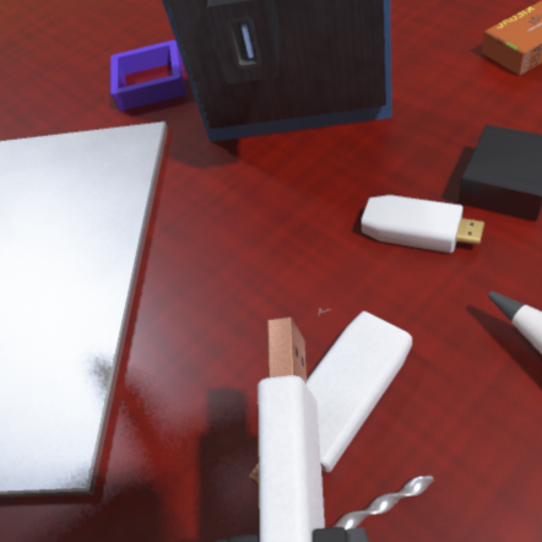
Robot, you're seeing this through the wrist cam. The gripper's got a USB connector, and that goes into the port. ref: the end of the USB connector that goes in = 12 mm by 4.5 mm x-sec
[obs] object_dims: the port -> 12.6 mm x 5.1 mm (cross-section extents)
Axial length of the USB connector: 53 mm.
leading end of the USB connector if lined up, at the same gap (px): [229, 315]
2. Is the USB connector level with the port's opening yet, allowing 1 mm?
no
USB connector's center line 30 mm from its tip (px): [292, 493]
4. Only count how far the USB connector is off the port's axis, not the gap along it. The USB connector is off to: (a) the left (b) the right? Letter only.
b
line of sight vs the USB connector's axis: 67 deg
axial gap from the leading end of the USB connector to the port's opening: 88.1 mm
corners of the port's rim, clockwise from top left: [229, 23], [248, 20], [258, 63], [240, 65]
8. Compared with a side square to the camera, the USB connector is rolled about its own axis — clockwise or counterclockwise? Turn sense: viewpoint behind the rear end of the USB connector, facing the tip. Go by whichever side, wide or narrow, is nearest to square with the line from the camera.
counterclockwise
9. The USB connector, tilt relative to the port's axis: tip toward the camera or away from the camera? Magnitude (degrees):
toward, 8 deg
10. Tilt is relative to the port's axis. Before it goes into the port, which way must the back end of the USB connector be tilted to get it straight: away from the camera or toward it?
The back end must be tilted 8° toward the camera.
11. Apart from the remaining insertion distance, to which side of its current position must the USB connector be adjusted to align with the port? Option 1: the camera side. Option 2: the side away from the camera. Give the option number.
1
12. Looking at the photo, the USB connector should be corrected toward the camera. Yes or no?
Yes
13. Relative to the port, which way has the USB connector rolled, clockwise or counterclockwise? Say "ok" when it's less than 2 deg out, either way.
counterclockwise
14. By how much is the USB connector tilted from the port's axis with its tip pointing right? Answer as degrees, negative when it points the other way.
-2
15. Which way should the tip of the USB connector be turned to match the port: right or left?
Right
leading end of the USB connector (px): [286, 330]
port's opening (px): [244, 43]
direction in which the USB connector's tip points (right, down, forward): [-0.04, -0.89, 0.45]
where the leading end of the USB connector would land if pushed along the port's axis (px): [283, 61]
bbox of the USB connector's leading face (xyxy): [267, 316, 304, 342]
